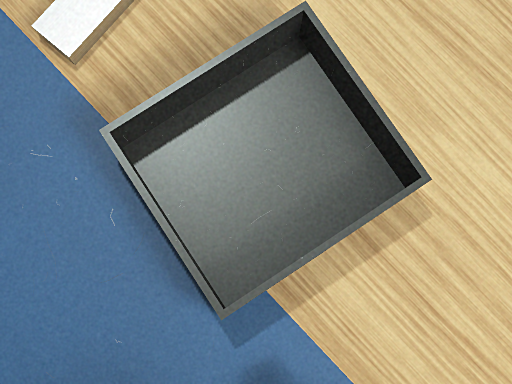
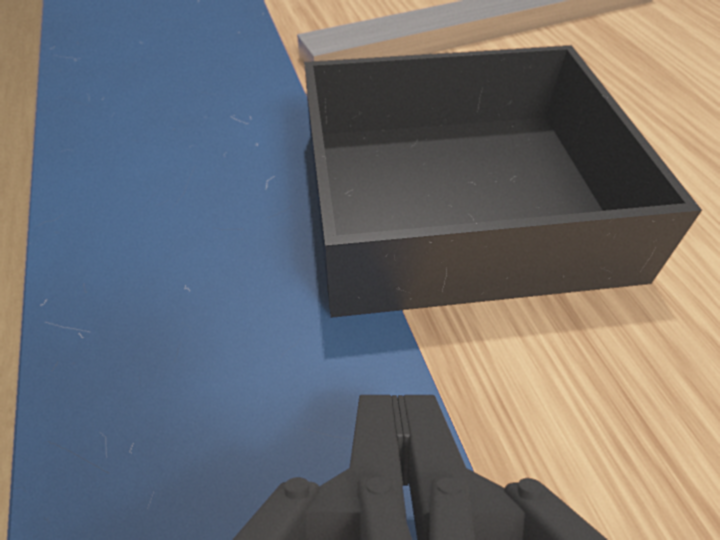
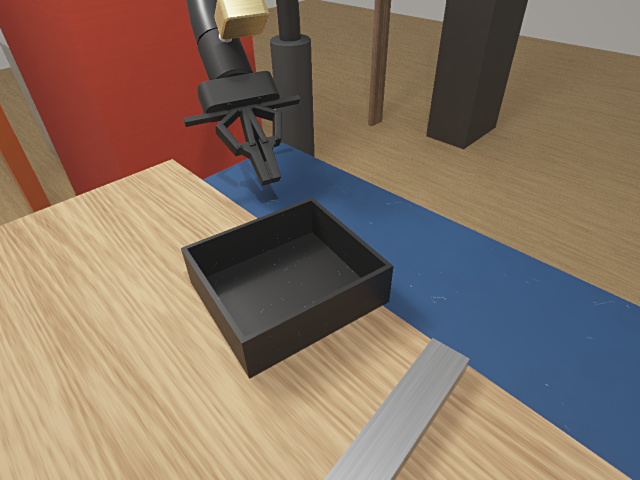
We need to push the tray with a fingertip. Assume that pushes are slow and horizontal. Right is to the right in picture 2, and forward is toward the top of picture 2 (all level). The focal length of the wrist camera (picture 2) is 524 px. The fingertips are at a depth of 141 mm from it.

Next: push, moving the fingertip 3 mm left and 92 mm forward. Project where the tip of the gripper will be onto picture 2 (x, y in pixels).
[379, 188]

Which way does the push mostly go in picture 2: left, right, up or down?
up

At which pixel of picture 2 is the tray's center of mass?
[463, 176]

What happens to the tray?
It slides, and turns clockwise by about 15° (seen from above).

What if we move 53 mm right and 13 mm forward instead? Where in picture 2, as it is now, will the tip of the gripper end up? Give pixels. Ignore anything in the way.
[582, 375]

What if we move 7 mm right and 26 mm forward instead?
[414, 335]
